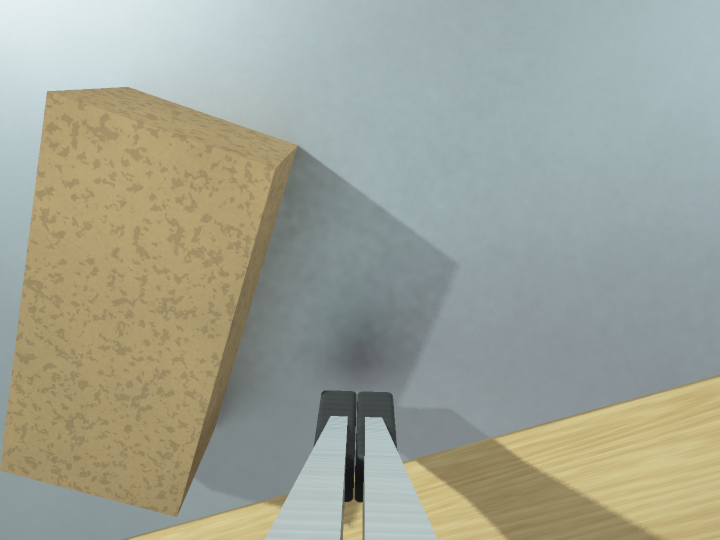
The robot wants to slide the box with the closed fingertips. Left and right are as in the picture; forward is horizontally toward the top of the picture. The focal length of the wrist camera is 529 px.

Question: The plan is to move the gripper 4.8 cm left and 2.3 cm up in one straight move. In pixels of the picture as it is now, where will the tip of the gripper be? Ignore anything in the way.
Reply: (156, 466)

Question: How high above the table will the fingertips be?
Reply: 3.9 cm

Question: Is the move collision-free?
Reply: No

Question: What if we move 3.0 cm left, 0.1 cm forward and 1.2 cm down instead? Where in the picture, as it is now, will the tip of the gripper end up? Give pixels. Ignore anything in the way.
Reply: (258, 385)

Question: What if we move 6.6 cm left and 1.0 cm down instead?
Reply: (139, 389)

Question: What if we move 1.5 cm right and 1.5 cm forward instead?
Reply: (413, 366)

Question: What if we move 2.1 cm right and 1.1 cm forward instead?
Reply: (432, 378)

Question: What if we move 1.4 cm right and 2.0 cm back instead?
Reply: (404, 468)

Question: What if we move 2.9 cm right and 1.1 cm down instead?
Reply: (455, 391)
